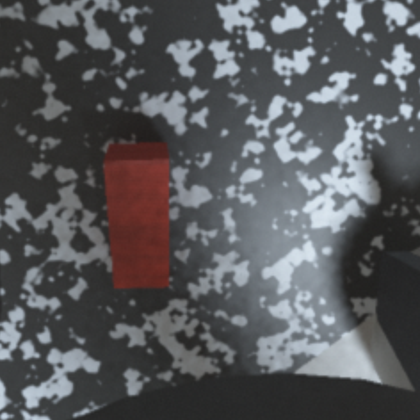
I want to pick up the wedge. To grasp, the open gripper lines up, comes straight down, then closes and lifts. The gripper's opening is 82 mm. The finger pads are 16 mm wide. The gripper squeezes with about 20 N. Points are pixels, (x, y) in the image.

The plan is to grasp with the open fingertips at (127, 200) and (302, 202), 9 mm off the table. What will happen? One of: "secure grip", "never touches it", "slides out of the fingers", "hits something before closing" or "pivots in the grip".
hits something before closing
